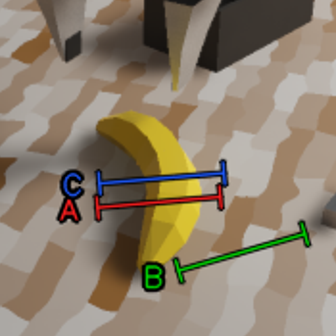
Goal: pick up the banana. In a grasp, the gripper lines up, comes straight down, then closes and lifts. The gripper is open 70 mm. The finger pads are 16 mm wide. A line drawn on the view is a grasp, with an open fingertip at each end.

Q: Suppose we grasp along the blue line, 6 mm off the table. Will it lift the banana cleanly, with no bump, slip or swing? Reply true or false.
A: true
